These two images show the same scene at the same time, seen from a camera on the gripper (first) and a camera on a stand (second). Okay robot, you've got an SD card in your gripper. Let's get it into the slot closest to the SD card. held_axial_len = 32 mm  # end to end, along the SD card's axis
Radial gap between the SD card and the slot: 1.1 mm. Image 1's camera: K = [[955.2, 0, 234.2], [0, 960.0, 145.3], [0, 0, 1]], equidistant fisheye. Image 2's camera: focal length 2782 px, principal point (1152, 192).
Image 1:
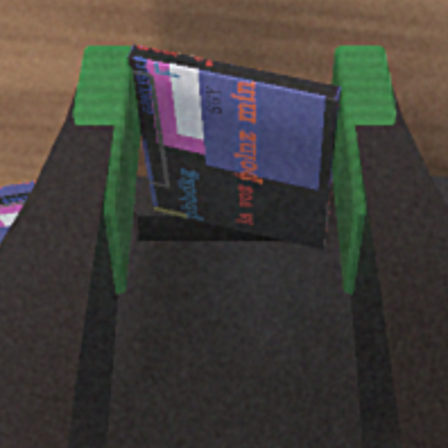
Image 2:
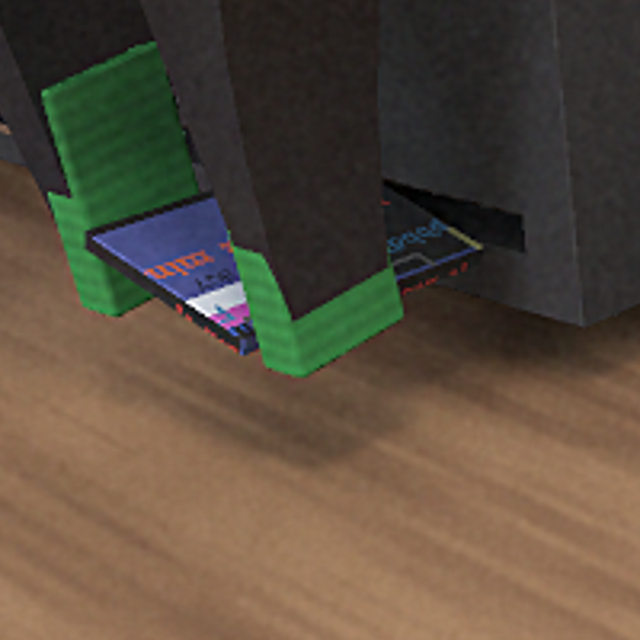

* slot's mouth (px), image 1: (229, 226)
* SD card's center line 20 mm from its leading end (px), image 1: (235, 136)

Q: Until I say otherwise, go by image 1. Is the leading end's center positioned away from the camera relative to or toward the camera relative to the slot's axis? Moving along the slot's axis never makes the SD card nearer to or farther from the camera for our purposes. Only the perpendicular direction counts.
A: toward

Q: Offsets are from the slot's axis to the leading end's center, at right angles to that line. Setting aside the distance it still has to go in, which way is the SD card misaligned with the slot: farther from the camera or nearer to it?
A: Nearer

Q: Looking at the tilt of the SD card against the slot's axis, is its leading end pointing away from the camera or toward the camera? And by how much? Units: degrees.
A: away, 1°

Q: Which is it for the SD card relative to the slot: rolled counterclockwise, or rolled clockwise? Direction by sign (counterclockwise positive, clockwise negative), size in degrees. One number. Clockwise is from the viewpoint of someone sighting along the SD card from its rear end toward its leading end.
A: -16

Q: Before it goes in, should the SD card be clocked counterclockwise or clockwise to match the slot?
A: counterclockwise
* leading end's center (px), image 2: (405, 206)
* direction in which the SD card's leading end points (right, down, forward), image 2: [0.55, -0.27, 0.79]
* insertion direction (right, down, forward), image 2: [0.57, -0.28, 0.77]
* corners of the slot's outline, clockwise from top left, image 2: (355, 175), (519, 218), (522, 255), (359, 211)
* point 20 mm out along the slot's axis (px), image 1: (229, 137)
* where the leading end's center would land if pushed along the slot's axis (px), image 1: (239, 236)
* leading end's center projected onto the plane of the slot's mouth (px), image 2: (427, 198)
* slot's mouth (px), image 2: (437, 214)

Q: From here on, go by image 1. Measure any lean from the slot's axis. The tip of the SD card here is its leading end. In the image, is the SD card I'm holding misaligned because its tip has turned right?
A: Yes

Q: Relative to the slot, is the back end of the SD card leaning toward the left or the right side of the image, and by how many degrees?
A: Toward the left side, 2 degrees
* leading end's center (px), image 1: (239, 224)

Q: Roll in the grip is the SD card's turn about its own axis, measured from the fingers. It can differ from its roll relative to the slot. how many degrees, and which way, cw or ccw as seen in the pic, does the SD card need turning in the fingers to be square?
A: 16° ccw
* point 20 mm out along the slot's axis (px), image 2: (289, 270)
